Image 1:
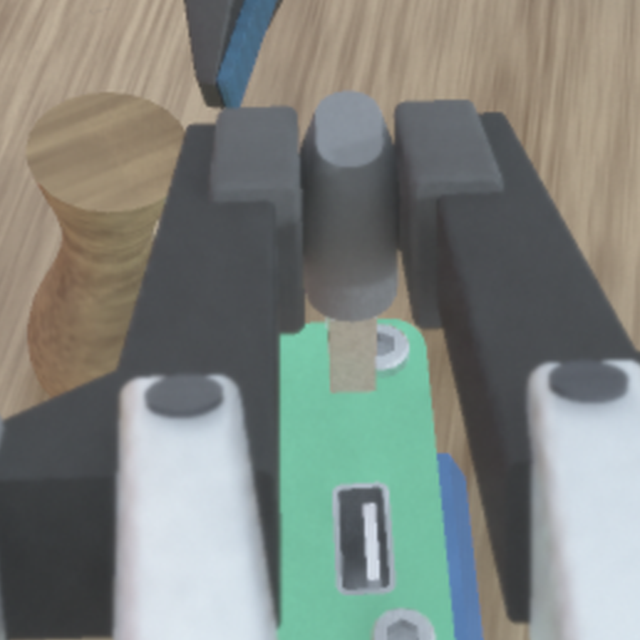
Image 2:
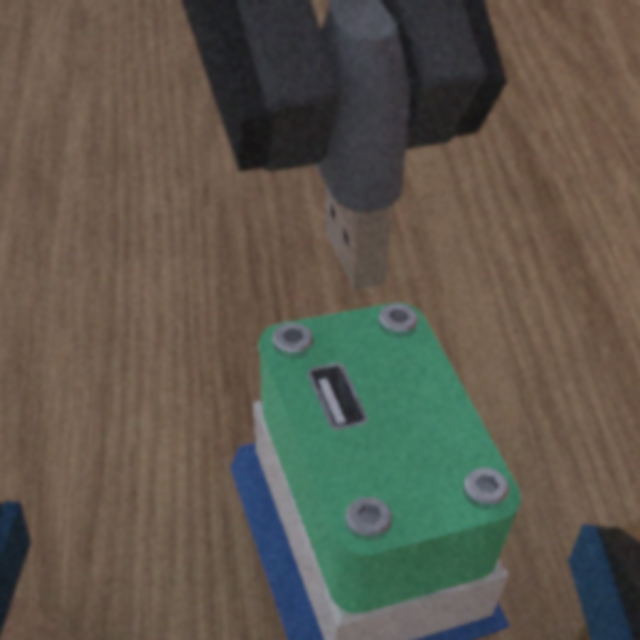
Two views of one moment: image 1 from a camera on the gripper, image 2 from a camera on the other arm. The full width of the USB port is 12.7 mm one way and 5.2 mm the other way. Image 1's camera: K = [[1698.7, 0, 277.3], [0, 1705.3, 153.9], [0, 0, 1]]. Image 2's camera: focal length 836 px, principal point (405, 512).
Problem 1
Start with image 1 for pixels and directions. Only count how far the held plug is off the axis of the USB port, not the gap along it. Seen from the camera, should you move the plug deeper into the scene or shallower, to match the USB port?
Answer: Shallower
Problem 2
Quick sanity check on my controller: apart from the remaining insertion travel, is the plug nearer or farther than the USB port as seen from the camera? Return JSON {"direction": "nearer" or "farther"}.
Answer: {"direction": "farther"}
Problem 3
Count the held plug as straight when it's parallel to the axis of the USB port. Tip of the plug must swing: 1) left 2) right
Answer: 2
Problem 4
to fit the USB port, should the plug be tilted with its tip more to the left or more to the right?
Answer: right
